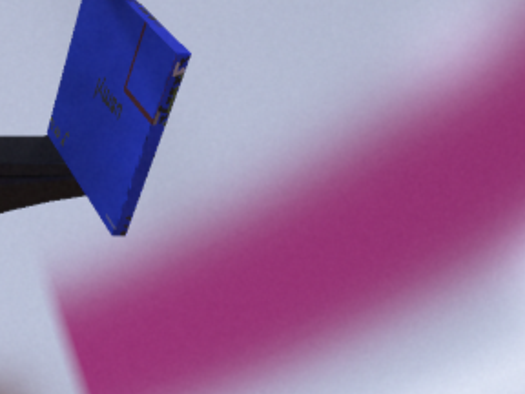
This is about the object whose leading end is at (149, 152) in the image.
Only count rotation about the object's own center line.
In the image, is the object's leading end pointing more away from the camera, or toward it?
toward
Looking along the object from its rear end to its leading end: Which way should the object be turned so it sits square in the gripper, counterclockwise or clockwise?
clockwise
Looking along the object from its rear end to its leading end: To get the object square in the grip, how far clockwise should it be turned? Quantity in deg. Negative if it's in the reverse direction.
5
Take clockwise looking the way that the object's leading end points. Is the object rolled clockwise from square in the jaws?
no
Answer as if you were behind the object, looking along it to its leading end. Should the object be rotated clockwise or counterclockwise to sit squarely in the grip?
clockwise
